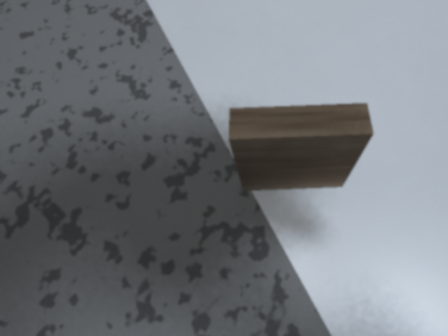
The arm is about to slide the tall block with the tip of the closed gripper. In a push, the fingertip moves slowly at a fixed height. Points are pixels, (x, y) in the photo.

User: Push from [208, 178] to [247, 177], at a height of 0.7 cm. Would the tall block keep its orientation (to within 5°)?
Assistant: Yes
